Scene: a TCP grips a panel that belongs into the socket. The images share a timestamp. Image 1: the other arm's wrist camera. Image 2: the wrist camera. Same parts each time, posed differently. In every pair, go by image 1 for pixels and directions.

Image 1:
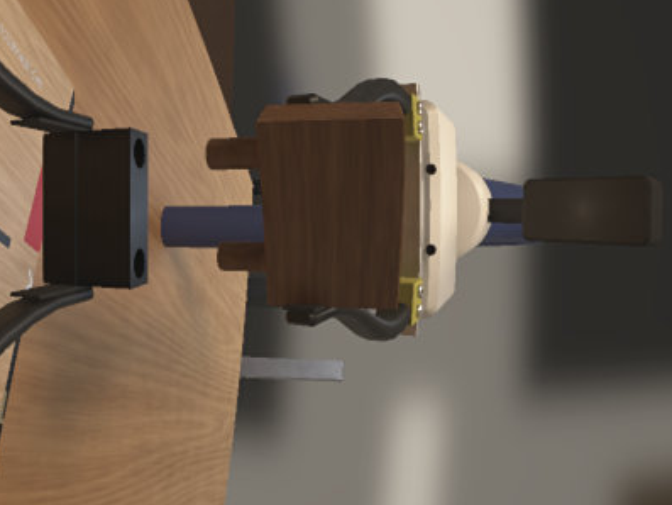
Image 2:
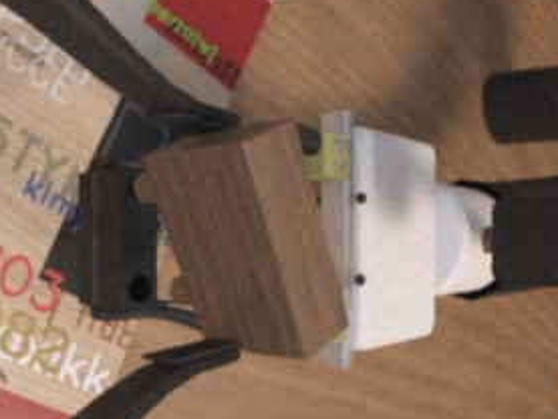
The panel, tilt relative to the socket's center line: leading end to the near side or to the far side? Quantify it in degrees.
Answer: 0°

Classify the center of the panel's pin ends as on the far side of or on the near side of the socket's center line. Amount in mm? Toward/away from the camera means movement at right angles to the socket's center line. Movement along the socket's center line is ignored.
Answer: far side, 5.7 mm

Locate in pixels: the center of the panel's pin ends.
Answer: (214, 206)

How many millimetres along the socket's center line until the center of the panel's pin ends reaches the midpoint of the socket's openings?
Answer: 18.1 mm

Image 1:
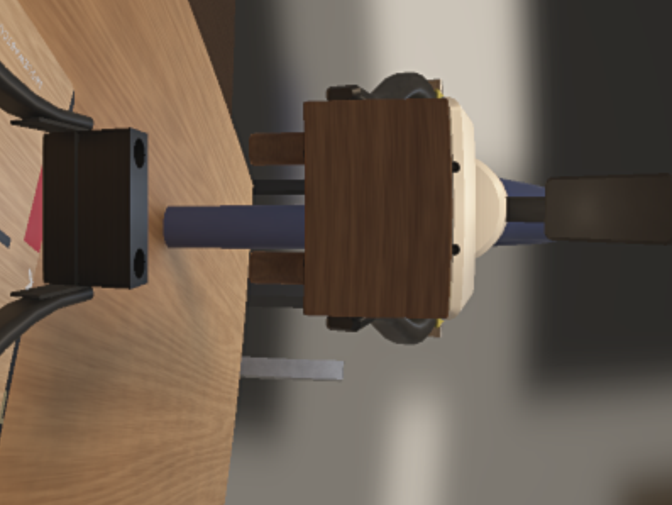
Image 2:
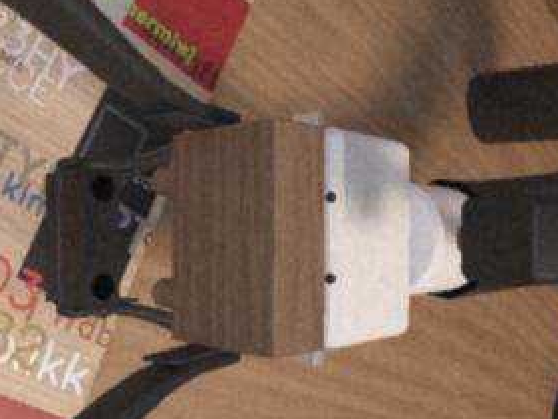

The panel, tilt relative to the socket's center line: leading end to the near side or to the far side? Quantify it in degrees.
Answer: 0°

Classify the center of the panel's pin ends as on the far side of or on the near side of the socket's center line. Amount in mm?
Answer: 0.0 mm

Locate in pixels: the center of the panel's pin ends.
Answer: (251, 208)

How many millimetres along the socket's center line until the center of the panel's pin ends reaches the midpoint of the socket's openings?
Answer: 28.5 mm

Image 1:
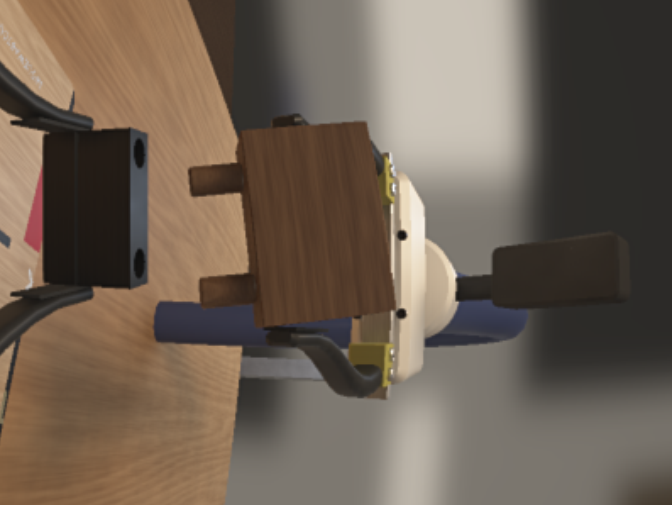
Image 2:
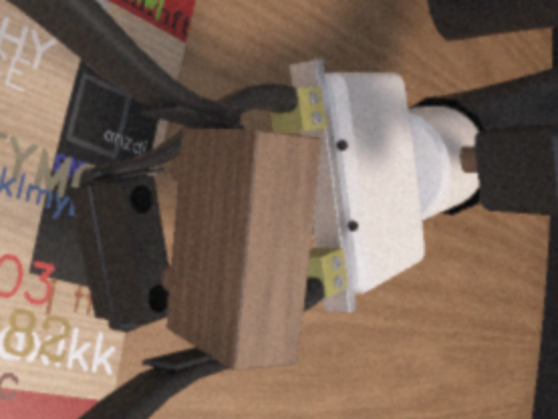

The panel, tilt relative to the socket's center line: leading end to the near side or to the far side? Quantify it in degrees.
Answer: near side, 18°

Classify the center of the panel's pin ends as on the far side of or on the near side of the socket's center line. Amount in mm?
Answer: far side, 1.0 mm

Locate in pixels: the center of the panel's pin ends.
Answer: (194, 236)

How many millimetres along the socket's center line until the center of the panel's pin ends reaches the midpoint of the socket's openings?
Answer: 14.2 mm

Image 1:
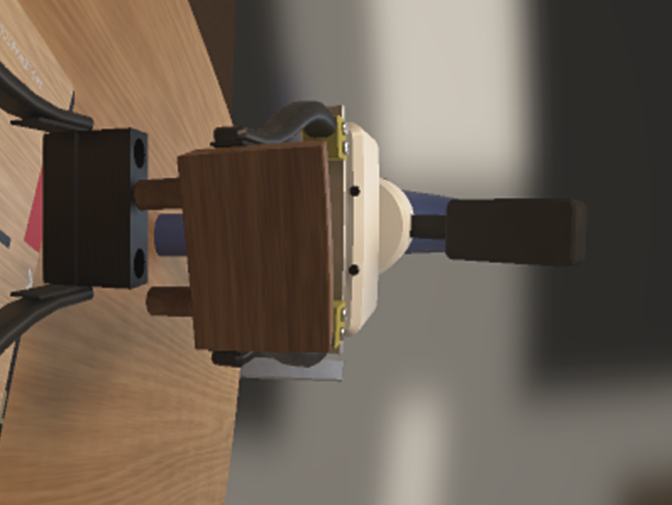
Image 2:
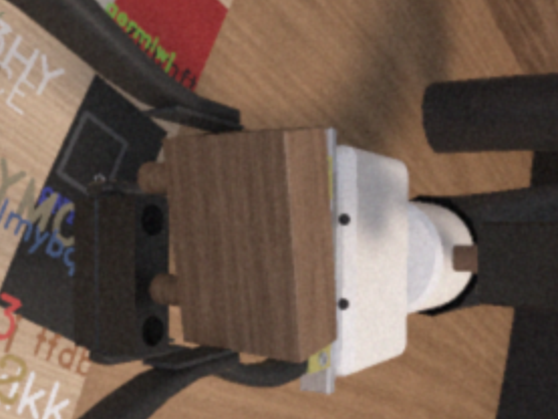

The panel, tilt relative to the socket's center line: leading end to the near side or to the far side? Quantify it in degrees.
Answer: far side, 1°

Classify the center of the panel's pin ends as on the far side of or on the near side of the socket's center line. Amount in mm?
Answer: far side, 1.2 mm

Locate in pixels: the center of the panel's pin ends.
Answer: (144, 249)

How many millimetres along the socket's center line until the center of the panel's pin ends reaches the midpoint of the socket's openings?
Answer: 1.1 mm

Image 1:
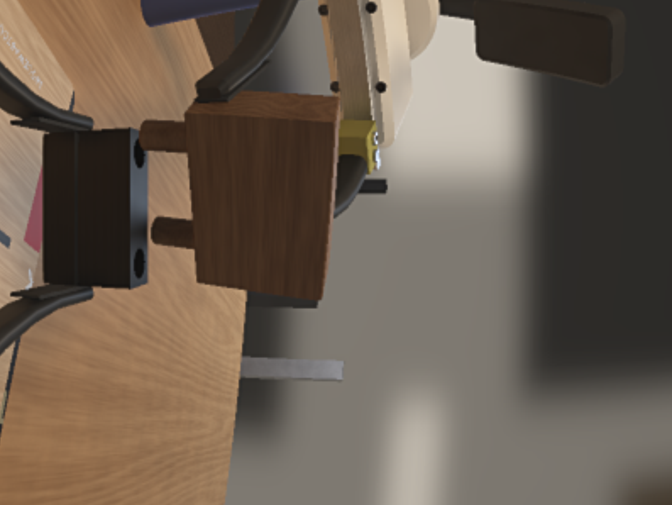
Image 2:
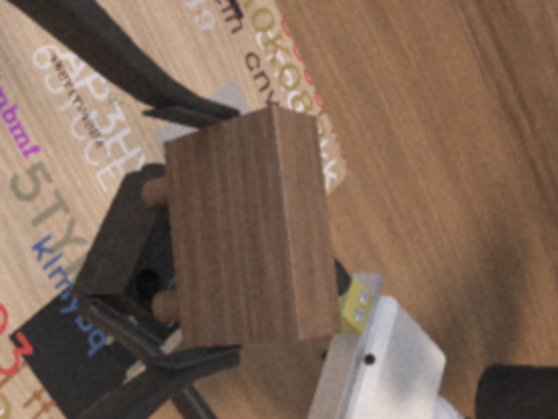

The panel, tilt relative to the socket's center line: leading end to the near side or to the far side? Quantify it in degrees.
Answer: far side, 1°

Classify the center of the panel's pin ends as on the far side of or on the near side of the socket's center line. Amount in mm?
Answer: far side, 2.9 mm

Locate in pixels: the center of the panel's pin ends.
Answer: (149, 184)

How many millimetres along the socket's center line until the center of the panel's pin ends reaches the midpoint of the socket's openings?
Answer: 1.7 mm

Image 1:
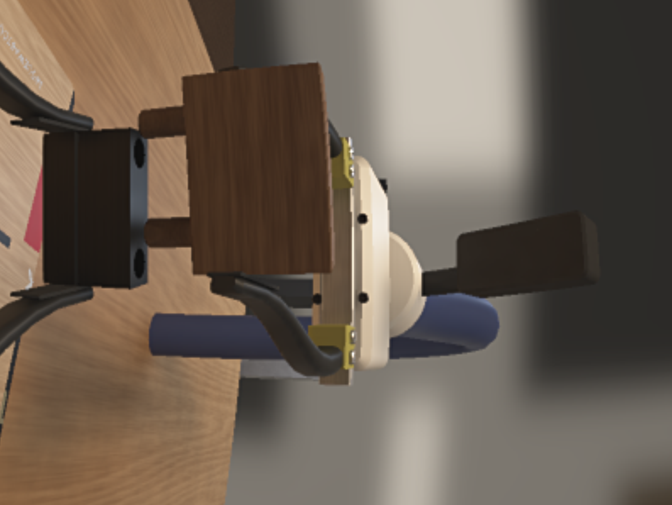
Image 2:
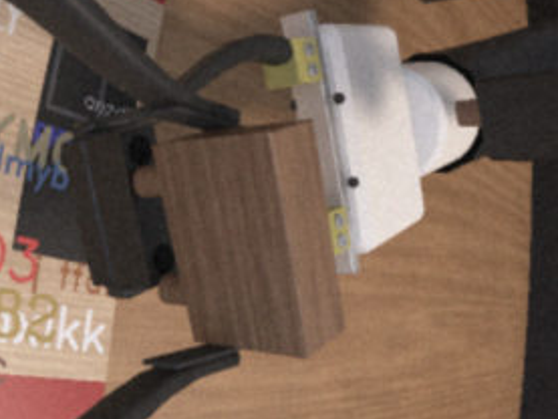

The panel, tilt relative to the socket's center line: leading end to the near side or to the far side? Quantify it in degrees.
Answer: 0°

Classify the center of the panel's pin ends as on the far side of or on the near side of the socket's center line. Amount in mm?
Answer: far side, 2.2 mm

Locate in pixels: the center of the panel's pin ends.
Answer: (145, 178)

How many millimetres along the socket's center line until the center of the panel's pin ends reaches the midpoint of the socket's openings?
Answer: 0.8 mm
